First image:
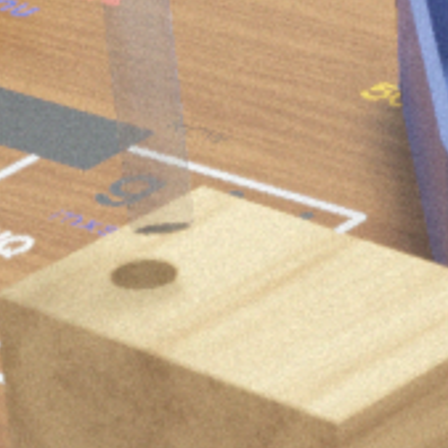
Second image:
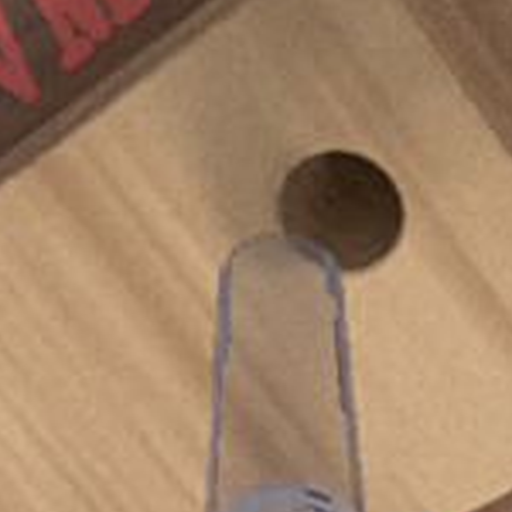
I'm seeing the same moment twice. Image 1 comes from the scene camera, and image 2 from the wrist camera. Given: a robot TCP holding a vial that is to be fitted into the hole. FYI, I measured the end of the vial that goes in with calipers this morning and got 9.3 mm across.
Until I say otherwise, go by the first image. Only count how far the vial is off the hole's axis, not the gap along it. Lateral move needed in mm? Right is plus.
-3 mm
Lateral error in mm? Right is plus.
3 mm
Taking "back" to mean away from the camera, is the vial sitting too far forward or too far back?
too far forward
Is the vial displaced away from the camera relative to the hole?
No
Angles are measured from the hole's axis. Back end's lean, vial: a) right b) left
b
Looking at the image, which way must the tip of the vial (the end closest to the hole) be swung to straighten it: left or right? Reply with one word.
left
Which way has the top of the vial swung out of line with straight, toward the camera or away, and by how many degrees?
Away from the camera, 15°
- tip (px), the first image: (162, 228)
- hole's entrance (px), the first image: (143, 273)
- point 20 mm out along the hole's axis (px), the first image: (133, 145)
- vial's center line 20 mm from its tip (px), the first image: (146, 89)
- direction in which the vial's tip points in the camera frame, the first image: [0.11, 0.97, 0.20]
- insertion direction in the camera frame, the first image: [0.05, 0.89, 0.45]
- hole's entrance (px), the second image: (339, 213)
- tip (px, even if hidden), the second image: (279, 285)
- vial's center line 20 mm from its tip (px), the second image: (282, 411)
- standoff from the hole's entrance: 8 mm
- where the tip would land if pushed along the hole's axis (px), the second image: (305, 245)
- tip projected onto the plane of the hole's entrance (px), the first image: (166, 278)
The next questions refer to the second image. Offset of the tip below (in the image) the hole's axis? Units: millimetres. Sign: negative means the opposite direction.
3
